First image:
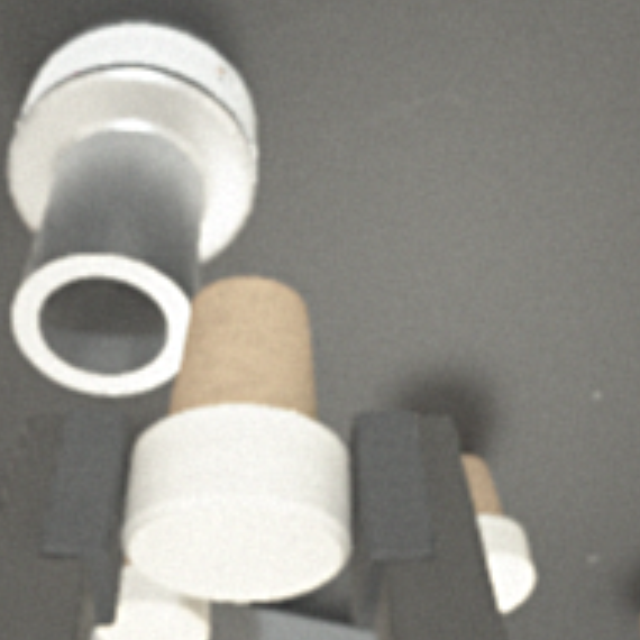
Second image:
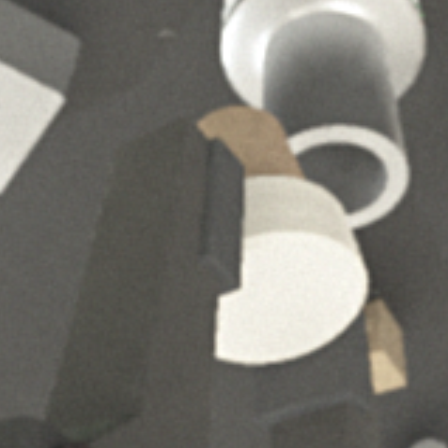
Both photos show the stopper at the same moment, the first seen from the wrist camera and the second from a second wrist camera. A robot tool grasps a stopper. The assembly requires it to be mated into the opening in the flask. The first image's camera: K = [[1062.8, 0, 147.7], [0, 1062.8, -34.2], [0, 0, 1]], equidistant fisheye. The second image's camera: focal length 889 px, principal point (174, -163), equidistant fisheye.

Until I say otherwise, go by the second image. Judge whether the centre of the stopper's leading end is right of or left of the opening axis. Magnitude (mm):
Left, 15 mm
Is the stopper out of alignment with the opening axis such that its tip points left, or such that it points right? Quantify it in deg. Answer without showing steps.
Left, 10°
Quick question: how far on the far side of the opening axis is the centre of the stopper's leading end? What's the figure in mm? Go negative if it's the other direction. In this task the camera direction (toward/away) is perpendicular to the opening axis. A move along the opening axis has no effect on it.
-13
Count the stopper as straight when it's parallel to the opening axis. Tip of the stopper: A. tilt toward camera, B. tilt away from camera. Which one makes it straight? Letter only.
A
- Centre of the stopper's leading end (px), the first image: (247, 317)
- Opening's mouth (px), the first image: (103, 328)
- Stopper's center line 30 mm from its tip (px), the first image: (237, 524)
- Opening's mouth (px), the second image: (333, 181)
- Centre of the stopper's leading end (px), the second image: (236, 145)
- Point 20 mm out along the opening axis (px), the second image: (339, 271)
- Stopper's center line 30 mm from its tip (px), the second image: (266, 283)
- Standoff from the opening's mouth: 5 mm
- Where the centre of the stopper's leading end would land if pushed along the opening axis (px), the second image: (237, 123)
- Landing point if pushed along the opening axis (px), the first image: (248, 291)
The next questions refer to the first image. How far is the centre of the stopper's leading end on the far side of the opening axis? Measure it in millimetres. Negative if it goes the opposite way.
-8
